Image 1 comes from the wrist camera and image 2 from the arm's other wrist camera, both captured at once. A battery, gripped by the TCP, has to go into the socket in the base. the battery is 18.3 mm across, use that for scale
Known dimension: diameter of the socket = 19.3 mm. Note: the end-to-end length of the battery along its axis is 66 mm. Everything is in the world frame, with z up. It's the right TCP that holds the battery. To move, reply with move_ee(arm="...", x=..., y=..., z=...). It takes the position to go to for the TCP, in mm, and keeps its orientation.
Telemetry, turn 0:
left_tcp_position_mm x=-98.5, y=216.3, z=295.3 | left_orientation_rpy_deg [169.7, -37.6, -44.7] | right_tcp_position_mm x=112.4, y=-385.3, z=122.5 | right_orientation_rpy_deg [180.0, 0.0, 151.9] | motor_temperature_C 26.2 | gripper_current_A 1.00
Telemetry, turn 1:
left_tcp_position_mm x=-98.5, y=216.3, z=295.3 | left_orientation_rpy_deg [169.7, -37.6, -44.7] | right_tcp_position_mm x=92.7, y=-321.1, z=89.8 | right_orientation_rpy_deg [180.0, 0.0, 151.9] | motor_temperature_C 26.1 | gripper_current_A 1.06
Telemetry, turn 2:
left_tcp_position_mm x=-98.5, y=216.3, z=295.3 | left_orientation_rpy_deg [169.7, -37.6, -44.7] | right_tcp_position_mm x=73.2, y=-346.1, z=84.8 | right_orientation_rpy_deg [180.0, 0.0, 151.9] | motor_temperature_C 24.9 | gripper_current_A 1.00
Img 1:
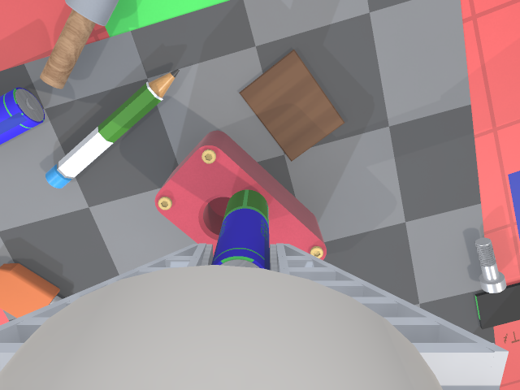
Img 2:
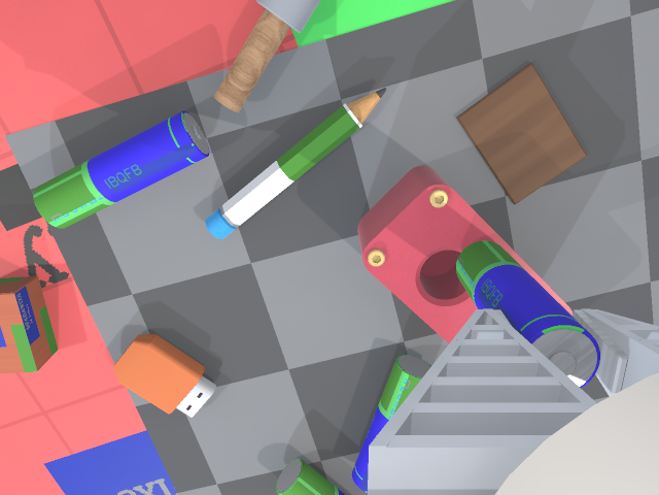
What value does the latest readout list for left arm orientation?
[169.7, -37.6, -44.7]

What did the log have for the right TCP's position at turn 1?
x=92.7, y=-321.1, z=89.8

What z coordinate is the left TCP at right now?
295.3 mm

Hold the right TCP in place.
move_ee(arm="right", x=73.2, y=-346.1, z=84.8)
